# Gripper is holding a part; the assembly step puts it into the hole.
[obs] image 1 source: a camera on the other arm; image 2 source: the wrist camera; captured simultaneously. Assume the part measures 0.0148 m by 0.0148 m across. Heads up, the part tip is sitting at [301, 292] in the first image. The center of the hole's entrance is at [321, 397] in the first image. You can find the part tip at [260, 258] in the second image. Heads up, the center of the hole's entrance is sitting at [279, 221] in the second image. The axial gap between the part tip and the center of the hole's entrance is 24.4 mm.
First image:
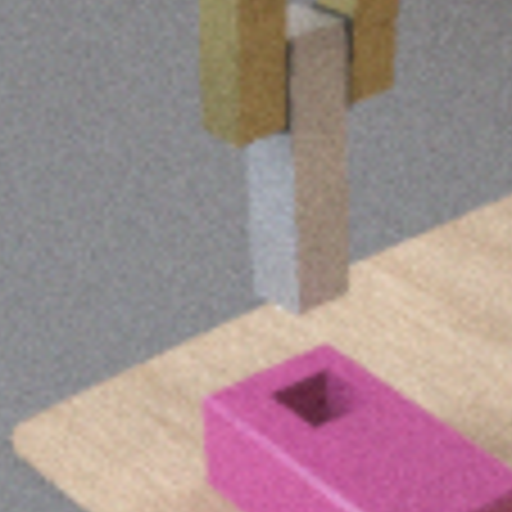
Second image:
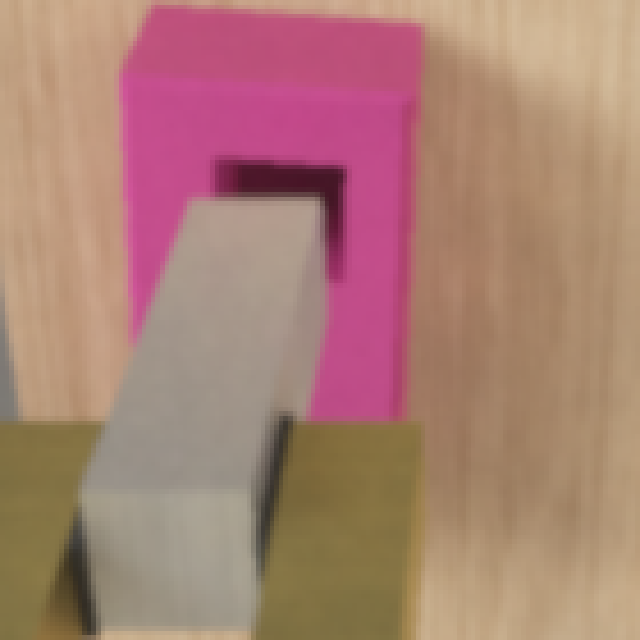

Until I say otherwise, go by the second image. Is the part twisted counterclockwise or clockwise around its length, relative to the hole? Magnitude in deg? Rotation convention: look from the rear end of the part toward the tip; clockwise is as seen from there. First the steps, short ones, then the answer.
Across its tip, its midline runs from [197, 258] to [324, 258]
Matched to the hole, that would run from [196, 253] to [324, 262]
So it's rolled about 4° counterclockwise
So: 4 deg counterclockwise
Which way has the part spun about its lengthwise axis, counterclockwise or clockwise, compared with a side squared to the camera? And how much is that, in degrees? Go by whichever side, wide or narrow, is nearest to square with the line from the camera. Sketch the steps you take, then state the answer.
Across its tip, its midline runs from [197, 258] to [324, 258]
Square to the camera, that would run from [198, 239] to [322, 276]
So it's rolled about 19° counterclockwise
So: 19 deg counterclockwise
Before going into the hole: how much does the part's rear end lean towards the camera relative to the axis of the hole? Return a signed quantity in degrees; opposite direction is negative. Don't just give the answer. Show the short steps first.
If it were straight, the part would be seen about 28° from end-on
It's seen about 26° from end-on
Its rear end leans 28 - 26 = 2° closer to the camera, so its tip points farther from the camera
So: 2
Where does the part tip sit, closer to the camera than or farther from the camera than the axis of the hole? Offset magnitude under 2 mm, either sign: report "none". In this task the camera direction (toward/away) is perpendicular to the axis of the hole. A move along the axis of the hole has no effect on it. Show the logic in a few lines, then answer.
The second image: tip at [260, 258], hole at [279, 221]
The first image: tip at [301, 292], hole at [321, 397]
Let g be the gap along the axis, d the offset away from the second image's camera, and s the offset to the right in the second image
s ≈ -1.1 mm
In the second image it looks 4.7 mm out along the axis: 0.46 g + 0.89 d = 4.7
In the first image it looks 23.4 mm out along the axis: 0.81 g - 0.53 d + 0.25 s = 23.4
Solving: g = 24.4 mm, d = -7.3 mm
So: Closer
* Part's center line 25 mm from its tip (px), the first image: [297, 191]
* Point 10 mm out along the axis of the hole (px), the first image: [320, 361]
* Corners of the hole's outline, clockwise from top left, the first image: [268, 394], [326, 368], [373, 401], [314, 429]
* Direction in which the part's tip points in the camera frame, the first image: [-0.01, 0.75, 0.66]
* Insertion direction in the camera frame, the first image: [-0.04, 0.73, 0.69]
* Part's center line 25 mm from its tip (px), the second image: [231, 358]
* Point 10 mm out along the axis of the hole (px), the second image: [270, 257]
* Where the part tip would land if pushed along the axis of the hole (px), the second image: [283, 169]
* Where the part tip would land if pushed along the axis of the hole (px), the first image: [302, 382]
